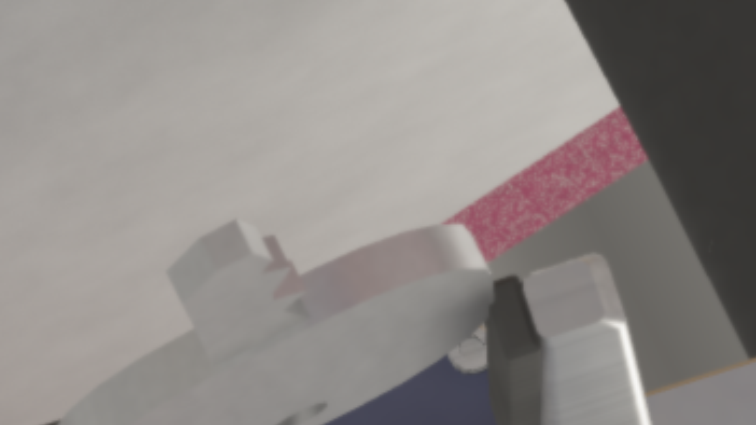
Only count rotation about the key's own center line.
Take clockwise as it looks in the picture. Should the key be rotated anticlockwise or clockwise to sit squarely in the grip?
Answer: Clockwise
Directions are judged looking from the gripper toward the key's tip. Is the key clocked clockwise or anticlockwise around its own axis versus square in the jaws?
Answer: Clockwise
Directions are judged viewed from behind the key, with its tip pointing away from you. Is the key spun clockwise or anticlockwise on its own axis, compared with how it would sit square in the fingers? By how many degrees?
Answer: 9° clockwise
